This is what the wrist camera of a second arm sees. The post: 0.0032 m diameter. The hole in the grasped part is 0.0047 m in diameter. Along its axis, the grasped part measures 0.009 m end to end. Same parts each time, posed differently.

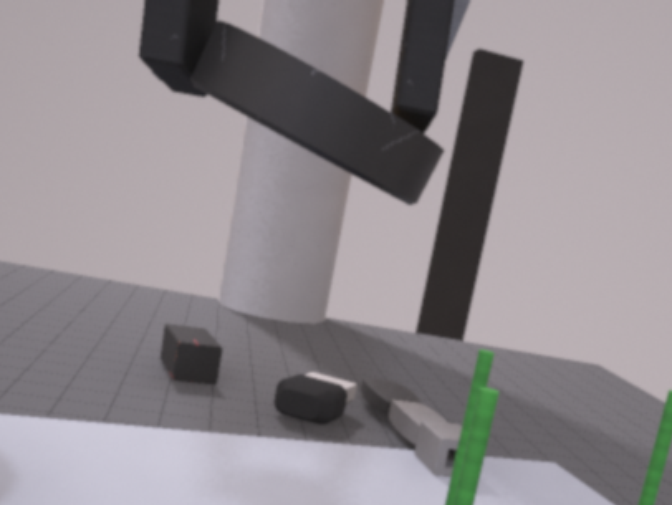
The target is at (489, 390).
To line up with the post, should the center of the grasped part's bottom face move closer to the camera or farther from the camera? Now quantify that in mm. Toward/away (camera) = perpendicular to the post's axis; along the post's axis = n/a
2.1 mm farther
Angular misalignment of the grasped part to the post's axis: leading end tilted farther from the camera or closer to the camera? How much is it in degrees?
0°
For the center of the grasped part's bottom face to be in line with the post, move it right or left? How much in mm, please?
34.4 mm right
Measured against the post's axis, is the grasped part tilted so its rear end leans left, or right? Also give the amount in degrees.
17° right
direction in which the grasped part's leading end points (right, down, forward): [-0.48, 0.86, 0.17]
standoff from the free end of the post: 30.3 mm

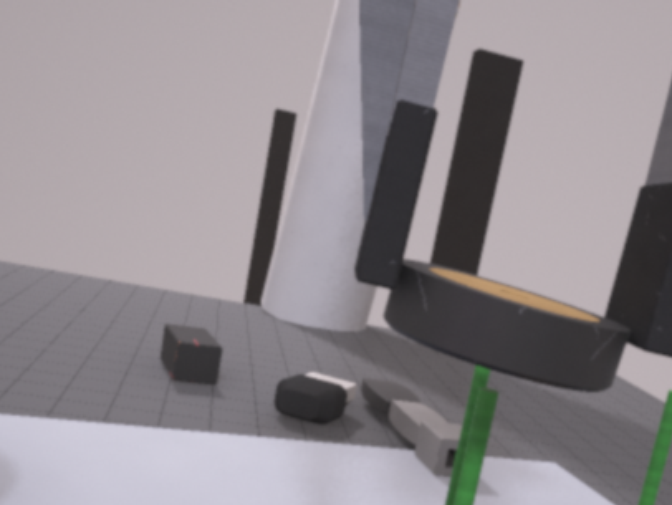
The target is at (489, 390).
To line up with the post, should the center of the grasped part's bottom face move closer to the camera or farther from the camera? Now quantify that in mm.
5.1 mm farther
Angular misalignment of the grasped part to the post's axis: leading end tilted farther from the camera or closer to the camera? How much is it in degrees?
1° closer
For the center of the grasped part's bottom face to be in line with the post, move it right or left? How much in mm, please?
0.2 mm right
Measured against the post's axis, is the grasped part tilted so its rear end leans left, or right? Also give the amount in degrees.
5° right
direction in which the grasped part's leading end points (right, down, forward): [-0.29, 0.94, 0.19]
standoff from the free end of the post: 6.7 mm

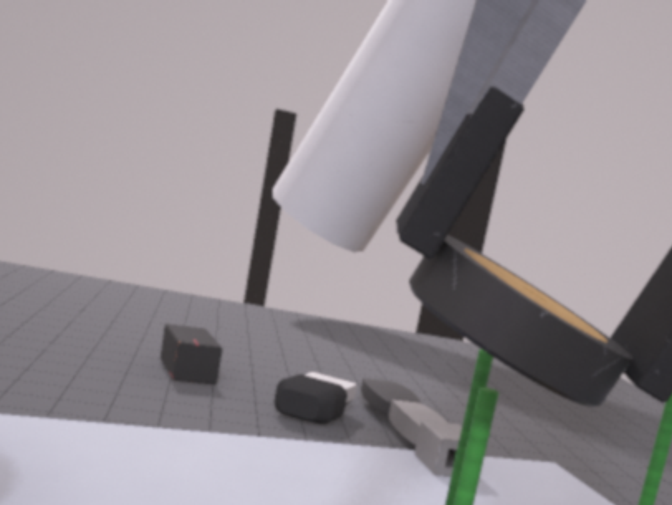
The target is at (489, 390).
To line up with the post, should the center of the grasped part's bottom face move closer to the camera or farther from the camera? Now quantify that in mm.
0.9 mm closer
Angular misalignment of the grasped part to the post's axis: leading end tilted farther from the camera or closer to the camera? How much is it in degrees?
0°
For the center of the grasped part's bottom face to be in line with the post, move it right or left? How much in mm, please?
0.6 mm left
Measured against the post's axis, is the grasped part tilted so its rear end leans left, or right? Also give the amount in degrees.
20° right
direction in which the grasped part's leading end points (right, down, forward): [-0.53, 0.82, 0.20]
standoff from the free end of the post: 7.4 mm

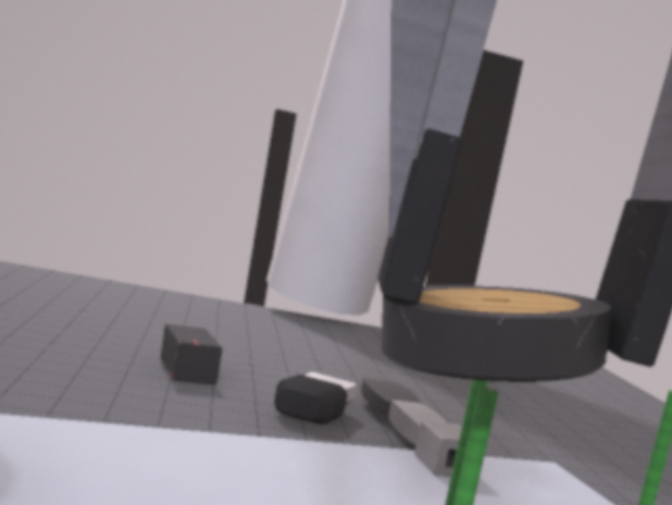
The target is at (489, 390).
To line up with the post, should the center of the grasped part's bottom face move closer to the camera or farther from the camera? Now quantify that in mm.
2.9 mm closer
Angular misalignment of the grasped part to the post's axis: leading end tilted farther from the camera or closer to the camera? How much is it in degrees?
2° farther
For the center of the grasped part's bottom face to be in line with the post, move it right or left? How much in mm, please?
0.6 mm right
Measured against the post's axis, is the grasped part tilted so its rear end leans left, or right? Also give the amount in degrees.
9° left
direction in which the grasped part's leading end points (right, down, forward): [-0.05, 0.97, 0.24]
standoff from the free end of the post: 4.7 mm
